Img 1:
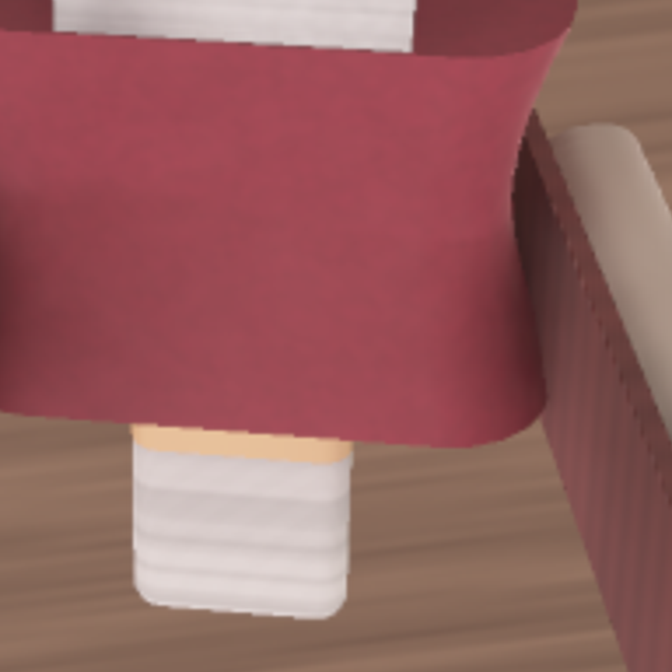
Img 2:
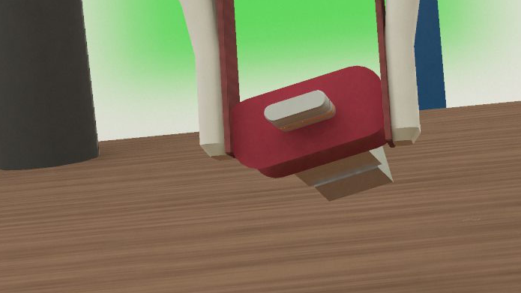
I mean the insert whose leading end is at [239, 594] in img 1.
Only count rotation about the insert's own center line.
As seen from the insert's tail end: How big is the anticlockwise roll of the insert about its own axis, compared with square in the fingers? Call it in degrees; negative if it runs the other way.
-12.7

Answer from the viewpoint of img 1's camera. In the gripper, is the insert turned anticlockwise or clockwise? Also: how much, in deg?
12.7° clockwise

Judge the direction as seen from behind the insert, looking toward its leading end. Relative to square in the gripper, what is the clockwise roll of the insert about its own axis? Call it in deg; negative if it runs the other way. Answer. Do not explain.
12.7

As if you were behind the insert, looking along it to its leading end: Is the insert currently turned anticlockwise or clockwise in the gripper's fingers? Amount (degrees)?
12.7° clockwise
